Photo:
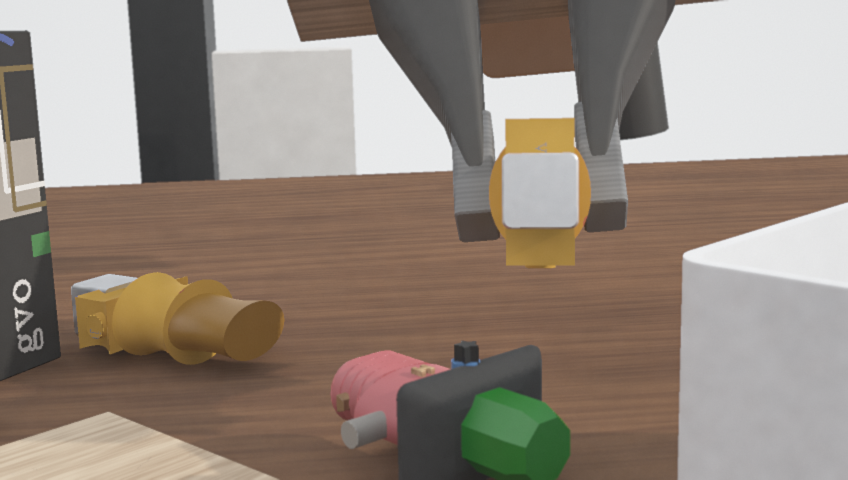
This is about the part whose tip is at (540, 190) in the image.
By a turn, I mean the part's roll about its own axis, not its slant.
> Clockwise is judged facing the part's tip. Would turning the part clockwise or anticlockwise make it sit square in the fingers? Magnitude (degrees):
Anticlockwise, 4°

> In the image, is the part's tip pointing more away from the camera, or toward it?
Toward

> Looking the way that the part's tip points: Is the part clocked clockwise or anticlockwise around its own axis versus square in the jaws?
Anticlockwise
